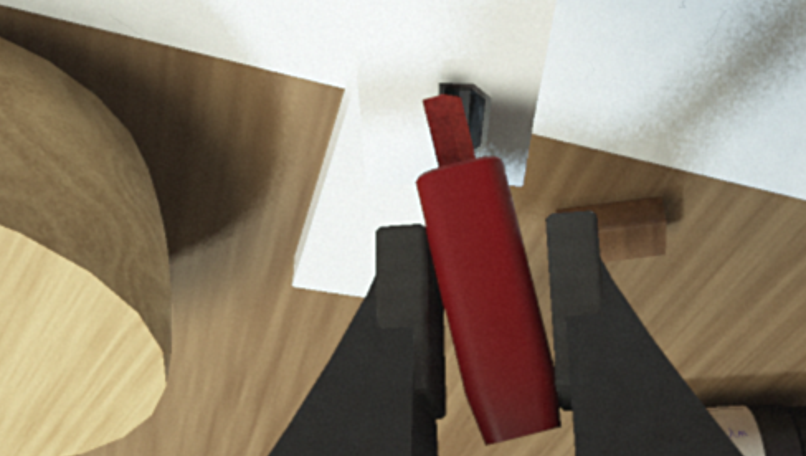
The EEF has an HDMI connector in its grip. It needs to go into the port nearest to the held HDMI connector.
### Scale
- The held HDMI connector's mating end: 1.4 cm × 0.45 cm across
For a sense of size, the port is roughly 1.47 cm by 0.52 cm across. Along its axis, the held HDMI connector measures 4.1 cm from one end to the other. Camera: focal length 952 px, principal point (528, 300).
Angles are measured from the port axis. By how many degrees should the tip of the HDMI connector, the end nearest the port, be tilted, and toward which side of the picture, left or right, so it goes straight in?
12° to the right
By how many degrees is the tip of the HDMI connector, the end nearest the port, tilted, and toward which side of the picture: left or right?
12° to the left
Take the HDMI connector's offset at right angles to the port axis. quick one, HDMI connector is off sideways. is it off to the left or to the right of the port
to the left
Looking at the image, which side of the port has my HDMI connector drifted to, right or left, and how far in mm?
Left, 2.1 mm
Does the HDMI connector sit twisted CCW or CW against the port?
It sits twisted 10° CCW.
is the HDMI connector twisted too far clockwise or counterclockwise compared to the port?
counterclockwise
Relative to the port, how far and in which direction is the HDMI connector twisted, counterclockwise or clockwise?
It's twisted 10° counterclockwise.
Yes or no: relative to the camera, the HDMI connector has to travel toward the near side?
No
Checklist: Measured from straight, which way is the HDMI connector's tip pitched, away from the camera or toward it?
The tip is pitched 17° toward the camera.
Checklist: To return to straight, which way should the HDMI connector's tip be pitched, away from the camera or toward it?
The tip should be pitched 17° away from the camera.
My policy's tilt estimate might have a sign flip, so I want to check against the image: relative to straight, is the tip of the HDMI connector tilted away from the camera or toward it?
The tip is tilted toward the camera.
